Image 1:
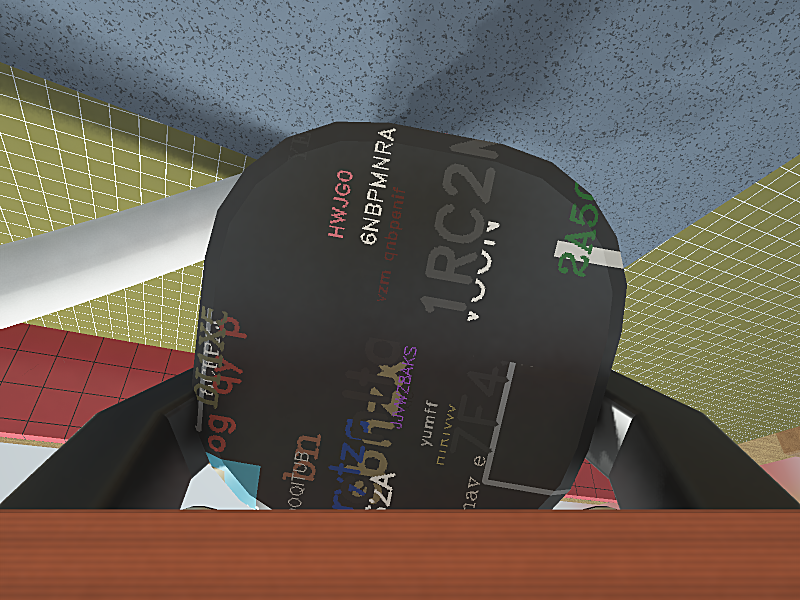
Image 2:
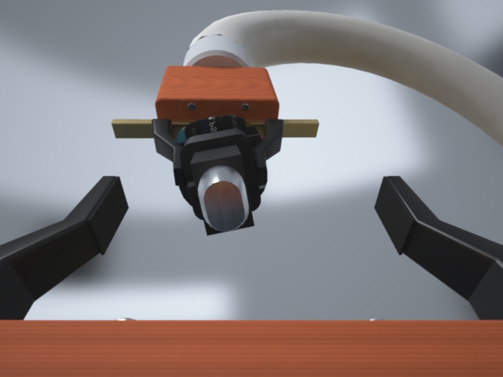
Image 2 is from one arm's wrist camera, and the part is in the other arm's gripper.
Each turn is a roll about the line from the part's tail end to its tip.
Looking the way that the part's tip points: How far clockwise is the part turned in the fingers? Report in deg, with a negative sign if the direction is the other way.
10

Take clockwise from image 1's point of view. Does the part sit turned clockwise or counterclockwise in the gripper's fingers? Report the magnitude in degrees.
clockwise, 10 deg

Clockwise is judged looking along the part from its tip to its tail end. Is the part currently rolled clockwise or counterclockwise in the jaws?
counterclockwise

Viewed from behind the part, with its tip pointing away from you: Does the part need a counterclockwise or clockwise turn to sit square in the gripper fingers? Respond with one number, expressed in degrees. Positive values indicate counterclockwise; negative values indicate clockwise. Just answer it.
10
